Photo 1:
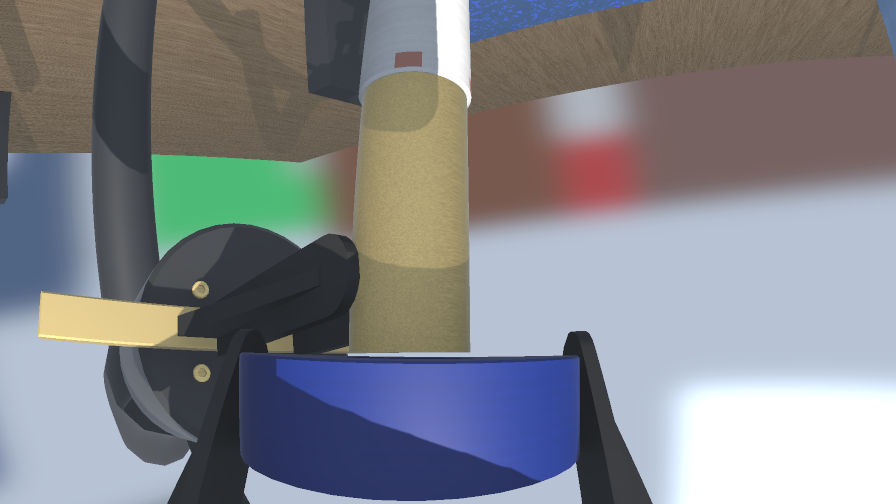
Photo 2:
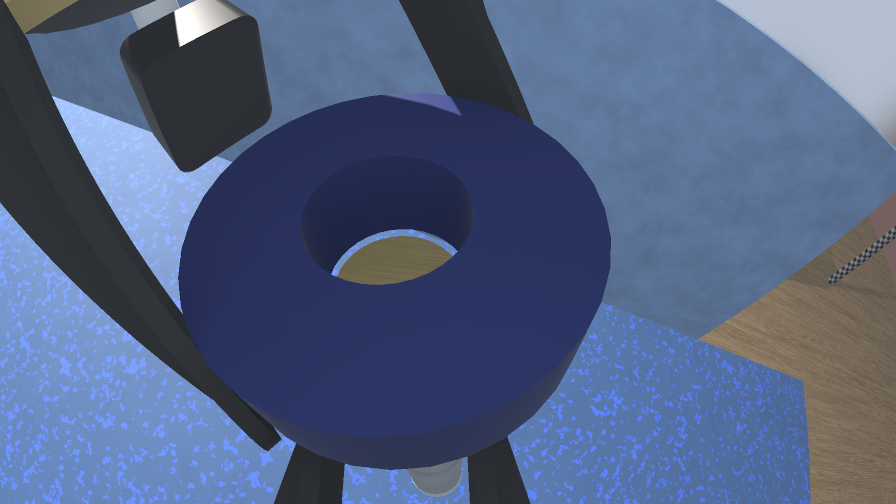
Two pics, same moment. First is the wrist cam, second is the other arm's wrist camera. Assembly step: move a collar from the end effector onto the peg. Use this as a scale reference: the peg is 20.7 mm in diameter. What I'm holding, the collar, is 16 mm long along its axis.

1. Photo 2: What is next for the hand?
It's lined up and straight, so slide it straight on.
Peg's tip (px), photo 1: [409, 352]
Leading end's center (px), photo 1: [409, 358]
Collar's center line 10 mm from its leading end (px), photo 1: [409, 416]
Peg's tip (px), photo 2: [398, 286]
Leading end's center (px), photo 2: [398, 283]
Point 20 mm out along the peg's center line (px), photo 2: [381, 193]
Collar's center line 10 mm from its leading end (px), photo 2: [390, 241]
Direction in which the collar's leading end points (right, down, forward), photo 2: [0.00, 0.61, 0.79]
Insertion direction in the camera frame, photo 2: [0.00, 0.61, 0.79]
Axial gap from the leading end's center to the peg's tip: 1 mm
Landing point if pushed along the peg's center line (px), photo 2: [398, 287]
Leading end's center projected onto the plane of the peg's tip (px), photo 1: [409, 352]
